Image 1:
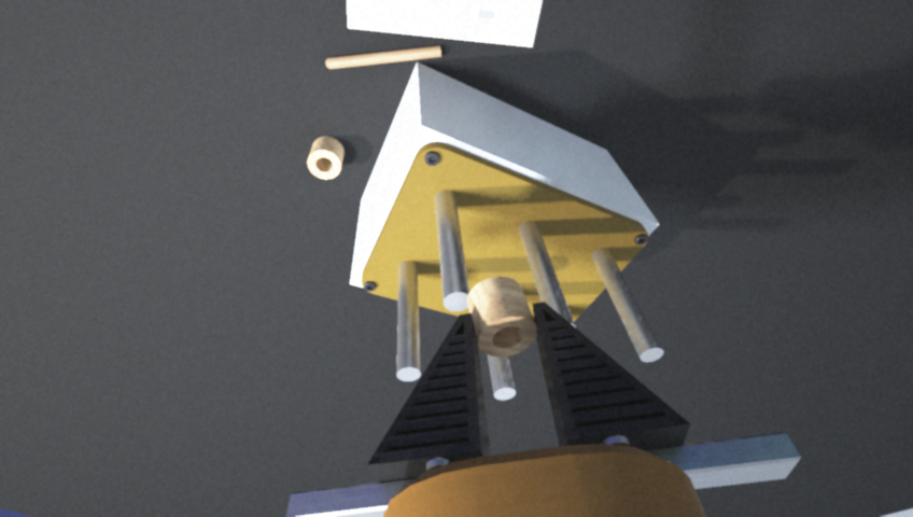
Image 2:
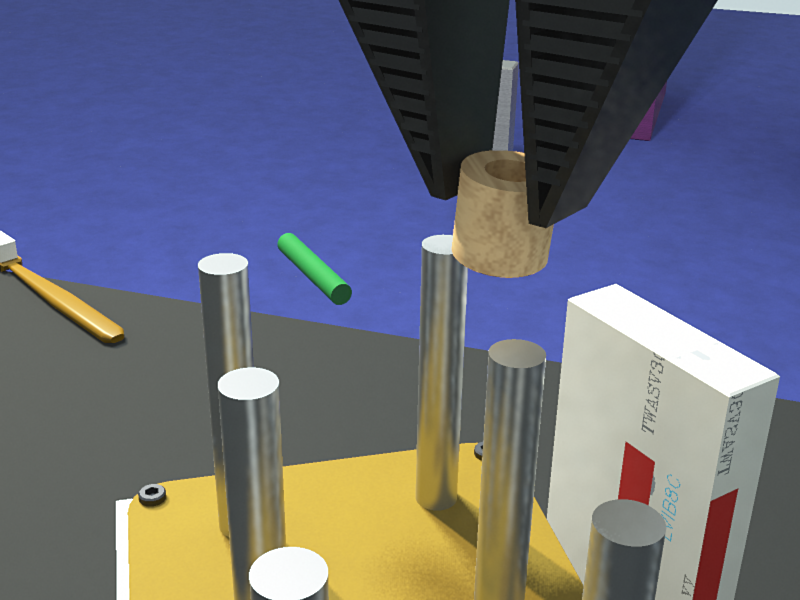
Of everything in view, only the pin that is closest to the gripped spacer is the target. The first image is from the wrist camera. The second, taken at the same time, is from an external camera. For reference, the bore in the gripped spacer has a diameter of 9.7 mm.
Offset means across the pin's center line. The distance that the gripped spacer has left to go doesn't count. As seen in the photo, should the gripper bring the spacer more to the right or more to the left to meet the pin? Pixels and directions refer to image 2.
It should bring it more to the left.

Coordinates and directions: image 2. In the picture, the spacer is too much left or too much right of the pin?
Too much right

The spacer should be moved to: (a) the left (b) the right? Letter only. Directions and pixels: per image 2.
a

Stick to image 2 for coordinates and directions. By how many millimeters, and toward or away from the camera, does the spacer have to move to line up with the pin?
7 mm away from the camera.

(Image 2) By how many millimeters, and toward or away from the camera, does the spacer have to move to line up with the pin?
7 mm away from the camera.

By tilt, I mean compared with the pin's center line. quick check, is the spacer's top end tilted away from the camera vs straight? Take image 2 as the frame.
no

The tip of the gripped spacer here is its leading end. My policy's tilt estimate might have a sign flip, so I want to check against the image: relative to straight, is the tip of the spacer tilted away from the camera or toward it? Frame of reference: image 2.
The tip is tilted away from the camera.

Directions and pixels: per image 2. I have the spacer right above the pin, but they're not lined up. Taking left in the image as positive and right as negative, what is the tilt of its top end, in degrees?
-4°

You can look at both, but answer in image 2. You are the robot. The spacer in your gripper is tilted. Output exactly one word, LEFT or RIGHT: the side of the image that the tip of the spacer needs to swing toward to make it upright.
RIGHT

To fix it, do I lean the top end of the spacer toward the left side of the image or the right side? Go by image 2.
Left side
